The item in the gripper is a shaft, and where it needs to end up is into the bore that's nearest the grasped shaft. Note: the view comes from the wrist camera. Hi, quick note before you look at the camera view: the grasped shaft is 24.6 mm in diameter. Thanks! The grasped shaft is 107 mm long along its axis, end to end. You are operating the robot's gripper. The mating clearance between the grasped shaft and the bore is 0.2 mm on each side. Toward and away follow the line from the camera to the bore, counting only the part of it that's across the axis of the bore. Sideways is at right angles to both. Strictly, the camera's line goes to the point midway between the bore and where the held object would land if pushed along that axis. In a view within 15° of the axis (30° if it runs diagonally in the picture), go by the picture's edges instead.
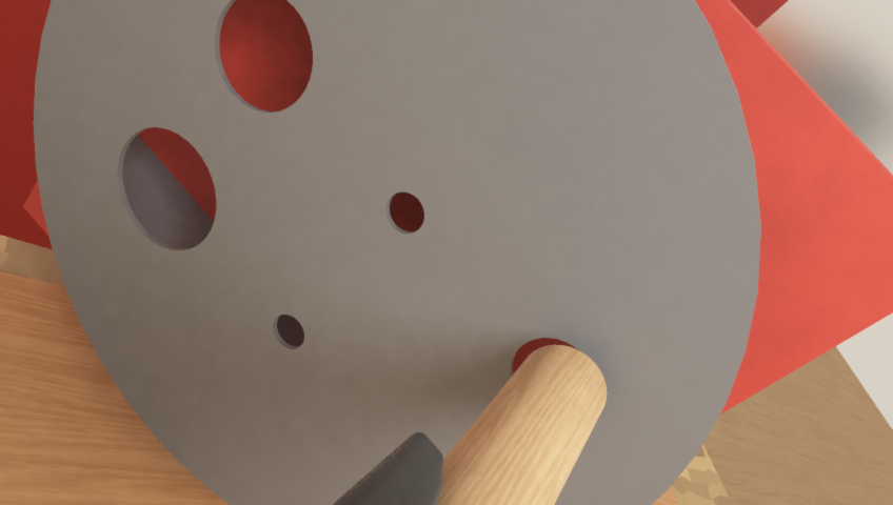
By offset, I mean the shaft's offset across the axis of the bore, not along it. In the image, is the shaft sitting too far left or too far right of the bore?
Right
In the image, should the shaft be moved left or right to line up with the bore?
Left
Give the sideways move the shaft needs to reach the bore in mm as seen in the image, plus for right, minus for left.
-3.7 mm
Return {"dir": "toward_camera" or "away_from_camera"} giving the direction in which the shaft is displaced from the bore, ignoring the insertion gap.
{"dir": "toward_camera"}
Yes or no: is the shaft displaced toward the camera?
Yes
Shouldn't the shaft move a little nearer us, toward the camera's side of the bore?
No
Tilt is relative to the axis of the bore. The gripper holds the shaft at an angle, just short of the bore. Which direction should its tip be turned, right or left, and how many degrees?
Left, 2 degrees
